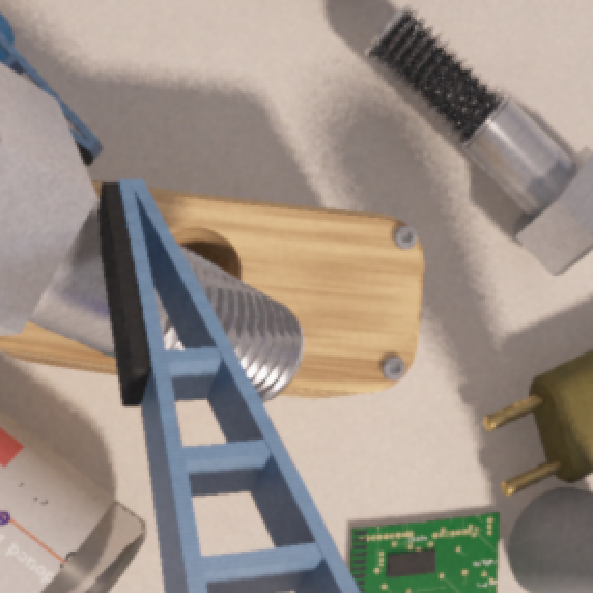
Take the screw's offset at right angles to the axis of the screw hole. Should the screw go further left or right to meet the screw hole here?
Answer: left

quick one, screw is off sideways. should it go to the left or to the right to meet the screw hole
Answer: to the left

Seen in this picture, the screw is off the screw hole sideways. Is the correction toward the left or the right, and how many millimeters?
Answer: Toward the left, 7.4 mm

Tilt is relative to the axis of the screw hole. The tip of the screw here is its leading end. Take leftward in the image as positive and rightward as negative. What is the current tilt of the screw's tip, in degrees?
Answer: -37.4°

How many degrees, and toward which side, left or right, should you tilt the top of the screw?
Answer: 37.4 degrees, right

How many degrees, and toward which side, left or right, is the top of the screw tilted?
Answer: 37.4 degrees, left

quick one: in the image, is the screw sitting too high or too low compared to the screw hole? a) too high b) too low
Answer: b

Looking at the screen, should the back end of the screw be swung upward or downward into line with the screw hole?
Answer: downward

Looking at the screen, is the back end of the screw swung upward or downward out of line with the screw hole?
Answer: upward
